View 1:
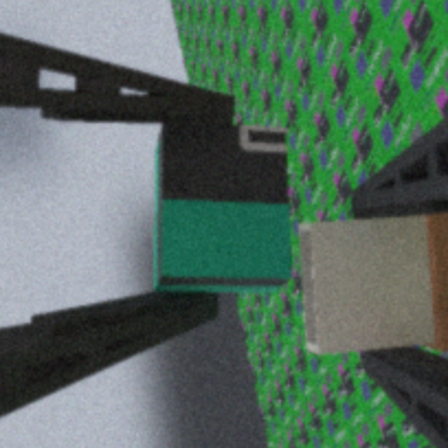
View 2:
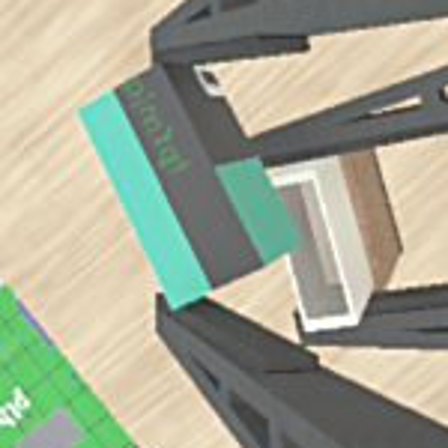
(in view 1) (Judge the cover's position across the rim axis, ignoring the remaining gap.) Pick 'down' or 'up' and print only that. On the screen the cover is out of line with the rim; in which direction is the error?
up
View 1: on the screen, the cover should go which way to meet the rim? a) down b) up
a
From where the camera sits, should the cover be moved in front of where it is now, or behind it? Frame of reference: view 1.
in front
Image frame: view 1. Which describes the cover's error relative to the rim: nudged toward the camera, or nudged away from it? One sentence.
It's nudged away from the camera.
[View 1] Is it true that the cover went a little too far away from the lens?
Yes
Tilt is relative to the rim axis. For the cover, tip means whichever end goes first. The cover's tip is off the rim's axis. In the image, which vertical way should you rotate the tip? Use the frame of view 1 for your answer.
Up
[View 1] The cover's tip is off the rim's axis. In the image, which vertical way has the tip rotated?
Down
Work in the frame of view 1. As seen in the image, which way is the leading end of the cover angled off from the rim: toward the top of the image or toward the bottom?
bottom
